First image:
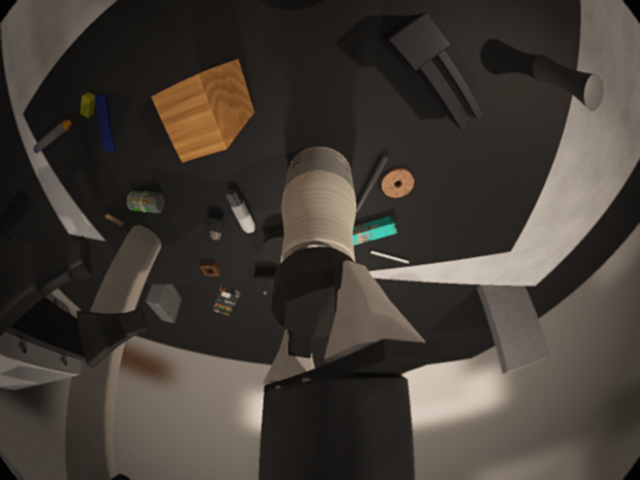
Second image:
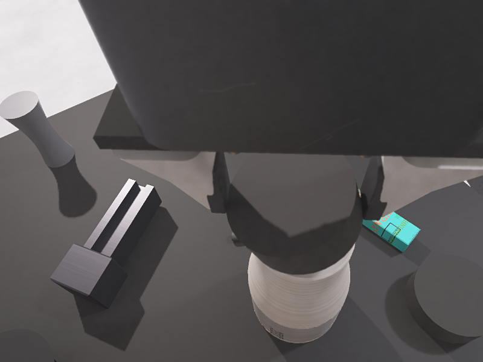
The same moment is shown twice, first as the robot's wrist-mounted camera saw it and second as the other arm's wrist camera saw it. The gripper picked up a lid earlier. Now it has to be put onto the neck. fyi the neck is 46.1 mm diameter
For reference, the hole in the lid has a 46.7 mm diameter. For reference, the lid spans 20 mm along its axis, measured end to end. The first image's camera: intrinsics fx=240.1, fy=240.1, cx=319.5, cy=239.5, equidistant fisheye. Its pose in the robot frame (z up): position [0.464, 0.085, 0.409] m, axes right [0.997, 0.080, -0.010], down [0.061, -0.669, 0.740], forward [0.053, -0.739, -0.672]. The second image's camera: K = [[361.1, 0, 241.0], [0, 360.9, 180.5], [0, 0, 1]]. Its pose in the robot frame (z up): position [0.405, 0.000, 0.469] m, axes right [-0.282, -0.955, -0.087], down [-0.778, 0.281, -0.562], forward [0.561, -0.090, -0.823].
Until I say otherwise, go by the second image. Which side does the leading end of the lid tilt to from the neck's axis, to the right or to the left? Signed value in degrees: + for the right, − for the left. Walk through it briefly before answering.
Leading end at [300, 215]
20 mm back along its center line: [287, 193]
If it were straight, that would be at [303, 189]
The difference has a component of 15.9 px to the left
At about 2.72 px/mm, that's 15.9 / 2.72 = 5.8 mm
Its back end leans asin(5.8 / 20) = 17° that way, so its leading end points to the right
=> 17
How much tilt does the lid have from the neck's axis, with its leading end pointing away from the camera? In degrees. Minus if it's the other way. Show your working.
Leading end at [300, 215]
20 mm back along its center line: [287, 193]
If it were straight, that would be at [303, 189]
The difference has a component of 3.8 px nearer to the camera
At about 2.27 px/mm, that's 3.8 / 2.27 = 1.7 mm
Its back end leans asin(1.7 / 20) = 5° that way, so its leading end points further from the camera
=> 5
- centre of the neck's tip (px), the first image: [317, 264]
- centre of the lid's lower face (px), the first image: [317, 282]
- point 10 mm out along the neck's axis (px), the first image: [317, 278]
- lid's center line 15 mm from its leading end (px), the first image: [319, 301]
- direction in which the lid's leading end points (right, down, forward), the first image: [-0.07, -0.51, 0.86]
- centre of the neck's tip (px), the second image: [303, 229]
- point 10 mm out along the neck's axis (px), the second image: [304, 219]
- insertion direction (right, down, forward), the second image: [0.09, 0.56, 0.82]
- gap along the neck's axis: 14.2 mm
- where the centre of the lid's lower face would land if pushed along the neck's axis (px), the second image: [299, 231]
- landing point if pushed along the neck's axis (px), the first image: [317, 263]
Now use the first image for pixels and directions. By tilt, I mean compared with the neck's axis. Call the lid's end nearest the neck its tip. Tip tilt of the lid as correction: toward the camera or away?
As correction, the tip should be tilted 17° toward the camera.
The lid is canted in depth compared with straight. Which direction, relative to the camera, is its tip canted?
Away from the camera
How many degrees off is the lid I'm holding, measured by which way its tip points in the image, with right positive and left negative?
-4°
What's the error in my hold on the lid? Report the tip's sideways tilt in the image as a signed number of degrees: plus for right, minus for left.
-4°
